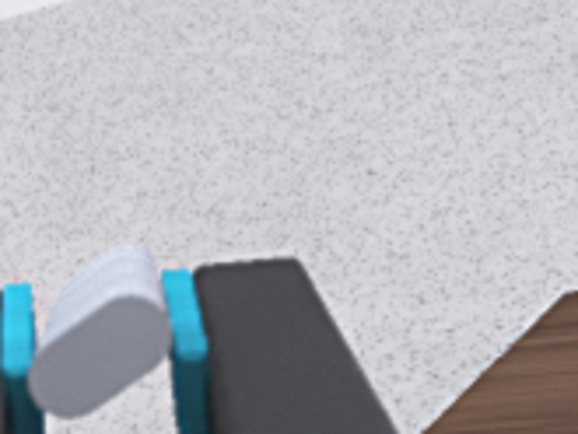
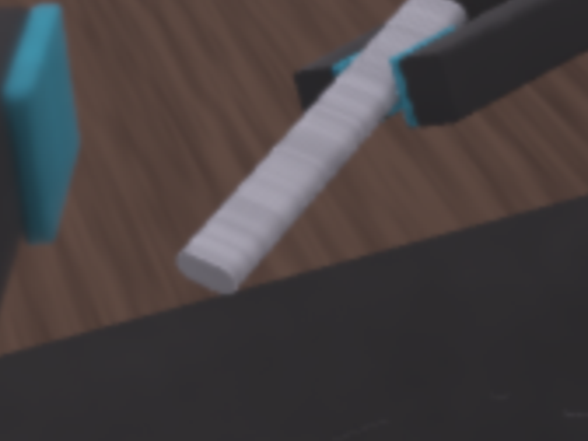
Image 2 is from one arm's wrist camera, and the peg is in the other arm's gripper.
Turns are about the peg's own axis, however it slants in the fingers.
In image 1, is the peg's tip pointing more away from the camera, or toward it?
Away
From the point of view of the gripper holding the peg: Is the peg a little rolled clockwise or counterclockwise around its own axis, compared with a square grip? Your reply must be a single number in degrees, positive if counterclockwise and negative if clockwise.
+30
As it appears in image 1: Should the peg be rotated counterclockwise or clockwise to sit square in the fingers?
Clockwise
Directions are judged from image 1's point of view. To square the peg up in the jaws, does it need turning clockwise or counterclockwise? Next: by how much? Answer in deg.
Clockwise, 30°
